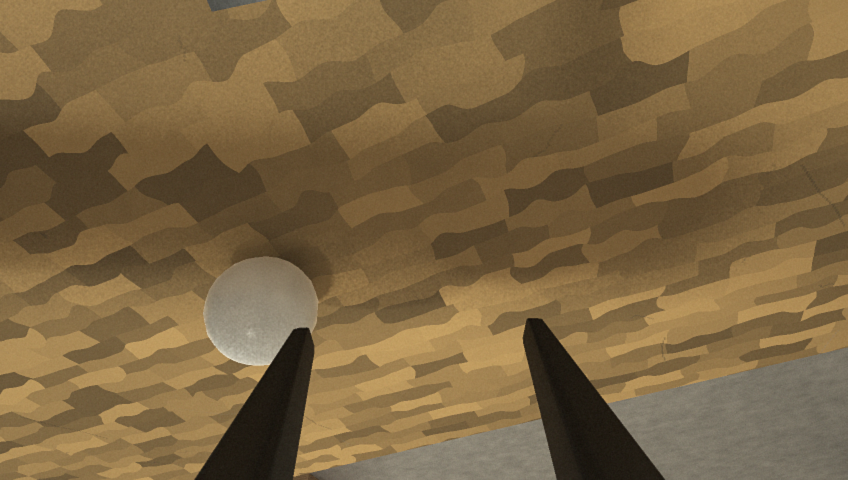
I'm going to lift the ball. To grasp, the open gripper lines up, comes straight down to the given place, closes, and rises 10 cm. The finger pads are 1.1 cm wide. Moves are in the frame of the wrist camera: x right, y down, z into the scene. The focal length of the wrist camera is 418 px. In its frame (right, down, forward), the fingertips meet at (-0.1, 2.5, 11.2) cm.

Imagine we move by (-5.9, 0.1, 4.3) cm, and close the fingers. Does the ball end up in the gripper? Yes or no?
Yes

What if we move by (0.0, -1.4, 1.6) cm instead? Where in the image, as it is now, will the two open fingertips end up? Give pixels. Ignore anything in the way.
(324, 279) and (510, 272)

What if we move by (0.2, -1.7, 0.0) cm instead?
(318, 272) and (530, 264)
